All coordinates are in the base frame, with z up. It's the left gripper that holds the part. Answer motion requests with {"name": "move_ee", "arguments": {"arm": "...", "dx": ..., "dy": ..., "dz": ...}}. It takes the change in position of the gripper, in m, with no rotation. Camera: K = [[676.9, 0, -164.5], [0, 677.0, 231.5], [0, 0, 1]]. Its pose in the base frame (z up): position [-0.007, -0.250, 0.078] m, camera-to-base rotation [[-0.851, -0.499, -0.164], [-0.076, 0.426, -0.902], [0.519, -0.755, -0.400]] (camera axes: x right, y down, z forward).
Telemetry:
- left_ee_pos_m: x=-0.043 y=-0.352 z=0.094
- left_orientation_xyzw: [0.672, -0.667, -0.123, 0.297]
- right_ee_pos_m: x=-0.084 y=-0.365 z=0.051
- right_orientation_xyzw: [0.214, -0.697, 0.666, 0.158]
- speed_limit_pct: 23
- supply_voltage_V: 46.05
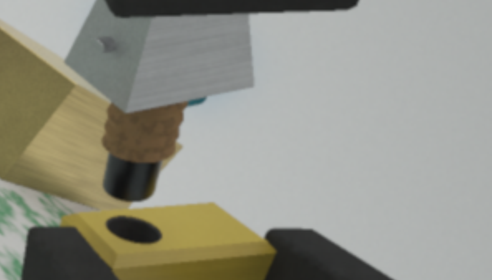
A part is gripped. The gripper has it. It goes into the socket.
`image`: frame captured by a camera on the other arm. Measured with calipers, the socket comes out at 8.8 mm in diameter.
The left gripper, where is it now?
x=-0.043 y=-0.352 z=0.094
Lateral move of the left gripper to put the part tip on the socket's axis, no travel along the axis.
{"name": "move_ee", "arguments": {"arm": "left", "dx": -0.003, "dy": -0.001, "dz": 0.002}}
